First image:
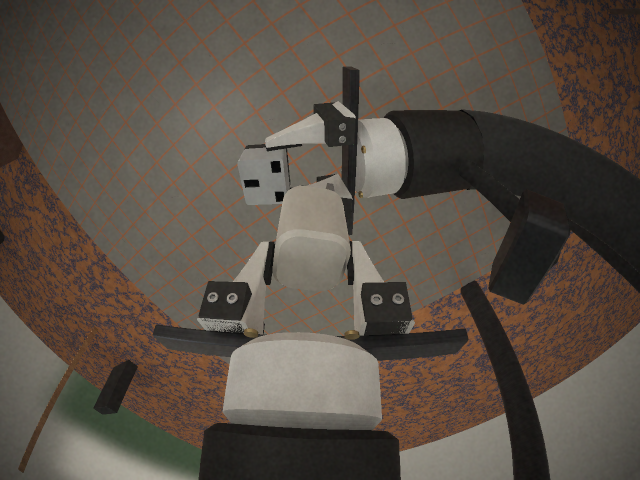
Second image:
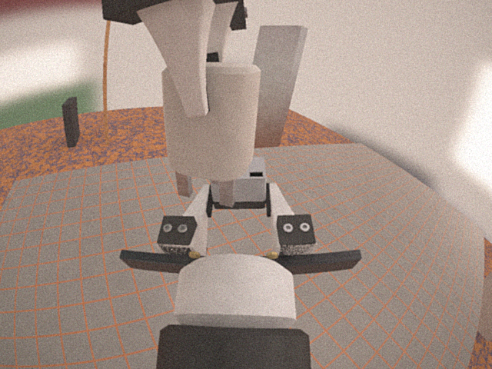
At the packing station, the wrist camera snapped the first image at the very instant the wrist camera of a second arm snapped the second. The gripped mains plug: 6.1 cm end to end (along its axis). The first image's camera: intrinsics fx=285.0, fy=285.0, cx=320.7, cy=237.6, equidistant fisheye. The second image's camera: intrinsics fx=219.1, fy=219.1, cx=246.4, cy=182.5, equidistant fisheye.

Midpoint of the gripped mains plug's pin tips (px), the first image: (310, 200)
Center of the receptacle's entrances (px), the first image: (263, 182)
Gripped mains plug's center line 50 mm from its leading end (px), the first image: (310, 250)
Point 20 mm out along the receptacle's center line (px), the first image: (257, 201)
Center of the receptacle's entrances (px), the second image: (238, 167)
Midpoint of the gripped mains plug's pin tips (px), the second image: (212, 188)
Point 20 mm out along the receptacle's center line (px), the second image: (236, 137)
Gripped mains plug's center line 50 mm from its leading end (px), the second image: (212, 90)
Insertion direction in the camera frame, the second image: [0.03, 0.85, 0.53]
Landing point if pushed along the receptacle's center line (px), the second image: (213, 194)
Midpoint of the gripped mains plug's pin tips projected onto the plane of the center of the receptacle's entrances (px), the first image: (311, 196)
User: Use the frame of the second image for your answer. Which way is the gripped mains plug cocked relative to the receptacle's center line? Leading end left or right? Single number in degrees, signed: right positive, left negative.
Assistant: -6
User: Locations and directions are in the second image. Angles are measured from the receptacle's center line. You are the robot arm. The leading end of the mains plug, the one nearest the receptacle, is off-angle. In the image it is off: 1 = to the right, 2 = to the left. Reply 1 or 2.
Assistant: 2
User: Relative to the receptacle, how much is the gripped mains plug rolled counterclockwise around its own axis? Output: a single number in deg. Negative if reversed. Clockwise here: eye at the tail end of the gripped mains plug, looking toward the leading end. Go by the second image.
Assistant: -13
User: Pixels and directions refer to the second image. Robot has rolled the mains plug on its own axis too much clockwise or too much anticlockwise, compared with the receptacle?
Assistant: clockwise
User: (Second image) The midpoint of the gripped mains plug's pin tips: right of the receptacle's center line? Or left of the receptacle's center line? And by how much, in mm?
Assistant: Left, 16.0 mm
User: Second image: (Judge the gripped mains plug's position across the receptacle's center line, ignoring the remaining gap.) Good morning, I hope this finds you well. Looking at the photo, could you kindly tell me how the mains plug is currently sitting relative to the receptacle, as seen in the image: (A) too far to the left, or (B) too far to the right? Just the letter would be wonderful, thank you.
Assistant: A
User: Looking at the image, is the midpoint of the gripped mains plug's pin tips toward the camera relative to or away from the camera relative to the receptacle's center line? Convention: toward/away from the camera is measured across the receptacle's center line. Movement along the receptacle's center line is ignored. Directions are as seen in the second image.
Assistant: Toward
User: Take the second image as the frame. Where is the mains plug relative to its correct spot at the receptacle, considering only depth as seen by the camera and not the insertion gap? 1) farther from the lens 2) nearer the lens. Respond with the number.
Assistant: 2
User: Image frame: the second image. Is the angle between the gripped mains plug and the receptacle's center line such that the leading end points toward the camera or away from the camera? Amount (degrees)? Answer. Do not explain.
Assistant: Away, 2°
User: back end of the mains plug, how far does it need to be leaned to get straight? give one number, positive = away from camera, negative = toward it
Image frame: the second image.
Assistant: +2°
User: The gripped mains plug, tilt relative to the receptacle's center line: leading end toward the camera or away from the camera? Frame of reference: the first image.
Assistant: Away
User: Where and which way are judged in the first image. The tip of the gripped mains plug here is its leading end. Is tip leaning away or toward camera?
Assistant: away
